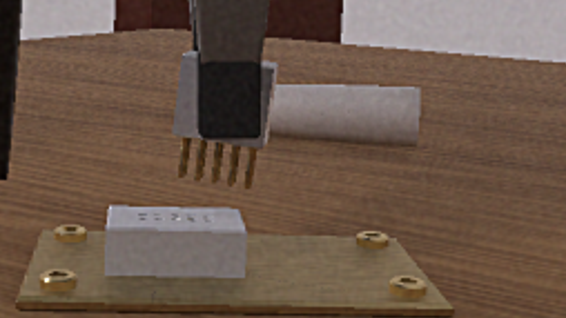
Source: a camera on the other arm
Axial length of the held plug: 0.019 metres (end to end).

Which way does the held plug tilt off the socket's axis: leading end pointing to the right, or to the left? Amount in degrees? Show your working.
Leading end at (214, 181)
10 mm back along its center line: (223, 116)
If it were straight, that would be at (217, 116)
The difference has a component of 6.1 px to the right
At about 6.67 px/mm, that's 6.1 / 6.67 = 0.9 mm
Its top leans asin(0.9 / 10) = 5° that way, so its leading end points to the left
So: left, 5 degrees
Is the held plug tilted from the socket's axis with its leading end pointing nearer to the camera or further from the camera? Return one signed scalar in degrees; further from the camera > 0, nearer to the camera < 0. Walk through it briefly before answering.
If it were straight, the held plug would be seen about 78° from end-on
It's seen about 77° from end-on
Its top leans 78 - 77 = 1° nearer to the camera, so its leading end points further from the camera
So: 1
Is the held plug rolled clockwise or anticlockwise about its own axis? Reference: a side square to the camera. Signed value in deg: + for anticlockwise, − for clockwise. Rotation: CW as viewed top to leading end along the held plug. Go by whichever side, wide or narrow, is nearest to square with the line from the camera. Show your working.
Across its leading end, its midline runs from (179, 175) to (250, 187)
Square to the camera, that would run from (178, 176) to (251, 185)
So it's rolled about 7° clockwise
So: -7
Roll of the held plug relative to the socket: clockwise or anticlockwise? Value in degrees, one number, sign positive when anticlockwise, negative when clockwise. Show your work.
Across its leading end, its midline runs from (179, 175) to (250, 187)
Matched to the socket, that would run from (178, 177) to (251, 185)
So it's rolled about 12° clockwise
So: -12
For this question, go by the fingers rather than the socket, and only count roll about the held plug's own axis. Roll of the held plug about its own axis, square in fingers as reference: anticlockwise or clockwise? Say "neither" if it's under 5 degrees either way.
clockwise
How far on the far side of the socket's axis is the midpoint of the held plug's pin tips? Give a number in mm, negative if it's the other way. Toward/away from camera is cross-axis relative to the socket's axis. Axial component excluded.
-4.2
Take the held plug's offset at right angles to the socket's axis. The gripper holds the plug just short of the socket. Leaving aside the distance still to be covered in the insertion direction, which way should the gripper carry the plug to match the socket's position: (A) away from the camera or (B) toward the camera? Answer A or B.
A
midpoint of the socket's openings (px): (175, 217)
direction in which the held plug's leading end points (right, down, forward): [-0.12, 0.98, 0.17]
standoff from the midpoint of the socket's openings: 6.9 mm
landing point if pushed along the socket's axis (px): (213, 225)
